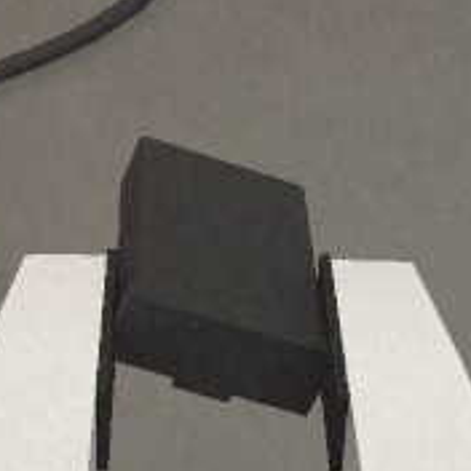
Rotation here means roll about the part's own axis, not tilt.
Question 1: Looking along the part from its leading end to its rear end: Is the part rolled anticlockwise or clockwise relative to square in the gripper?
anticlockwise

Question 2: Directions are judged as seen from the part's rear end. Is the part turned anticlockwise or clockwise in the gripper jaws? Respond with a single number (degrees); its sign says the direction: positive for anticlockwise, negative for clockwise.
-20

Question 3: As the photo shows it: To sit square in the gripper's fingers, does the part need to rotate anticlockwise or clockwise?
anticlockwise
